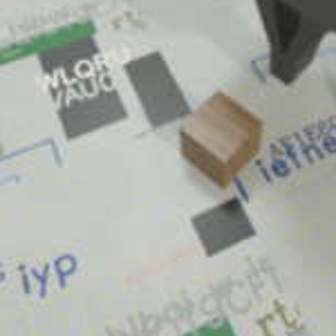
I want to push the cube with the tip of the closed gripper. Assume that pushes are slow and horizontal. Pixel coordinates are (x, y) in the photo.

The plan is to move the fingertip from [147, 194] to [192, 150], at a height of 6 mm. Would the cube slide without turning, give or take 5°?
No
